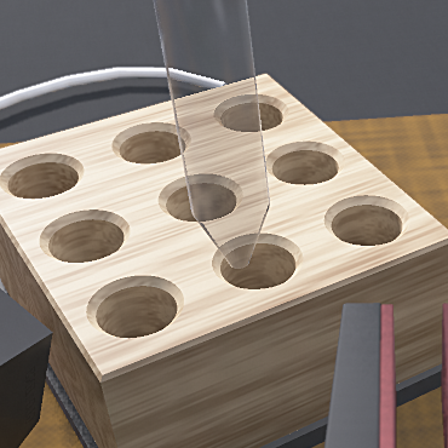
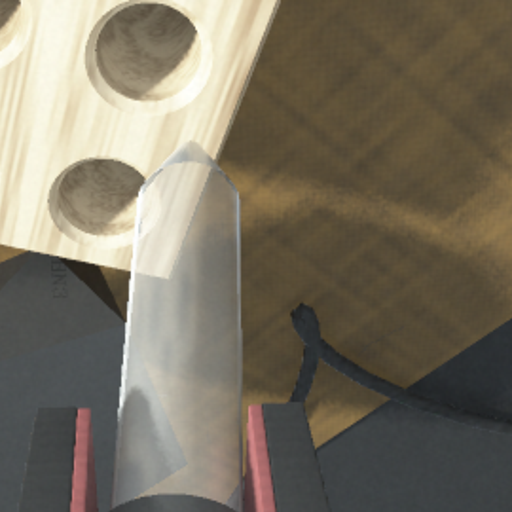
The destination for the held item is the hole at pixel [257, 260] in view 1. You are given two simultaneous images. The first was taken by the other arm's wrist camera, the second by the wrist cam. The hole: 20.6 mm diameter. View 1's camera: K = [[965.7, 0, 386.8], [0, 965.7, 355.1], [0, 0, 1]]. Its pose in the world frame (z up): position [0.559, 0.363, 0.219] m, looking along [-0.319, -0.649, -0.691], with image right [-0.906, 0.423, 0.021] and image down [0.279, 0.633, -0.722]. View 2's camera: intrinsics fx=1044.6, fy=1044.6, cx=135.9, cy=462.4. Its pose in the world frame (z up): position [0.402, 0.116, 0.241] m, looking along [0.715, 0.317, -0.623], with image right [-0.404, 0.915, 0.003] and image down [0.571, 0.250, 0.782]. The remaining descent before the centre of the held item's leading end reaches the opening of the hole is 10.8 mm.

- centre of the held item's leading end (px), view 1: (239, 263)
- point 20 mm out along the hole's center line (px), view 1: (252, 198)
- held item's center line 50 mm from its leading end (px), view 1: (211, 76)
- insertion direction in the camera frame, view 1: [-0.02, 0.72, 0.69]
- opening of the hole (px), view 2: (148, 59)
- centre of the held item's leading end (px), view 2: (190, 151)
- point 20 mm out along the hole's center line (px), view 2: (149, 120)
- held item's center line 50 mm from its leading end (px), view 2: (183, 330)
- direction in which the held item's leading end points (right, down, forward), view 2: [0.06, -0.78, 0.63]
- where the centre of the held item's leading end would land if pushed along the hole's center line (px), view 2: (188, 119)
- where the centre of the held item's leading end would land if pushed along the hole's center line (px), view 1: (243, 296)
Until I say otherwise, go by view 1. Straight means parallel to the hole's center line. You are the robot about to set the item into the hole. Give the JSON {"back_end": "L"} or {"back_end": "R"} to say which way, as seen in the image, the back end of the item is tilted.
{"back_end": "L"}
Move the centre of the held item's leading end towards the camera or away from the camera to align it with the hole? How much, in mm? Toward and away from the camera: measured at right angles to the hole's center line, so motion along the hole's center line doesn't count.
away, 14 mm
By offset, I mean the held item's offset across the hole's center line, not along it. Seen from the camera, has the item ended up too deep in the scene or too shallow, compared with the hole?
Too shallow
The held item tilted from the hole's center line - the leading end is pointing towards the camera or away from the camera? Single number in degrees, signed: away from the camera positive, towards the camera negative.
-3
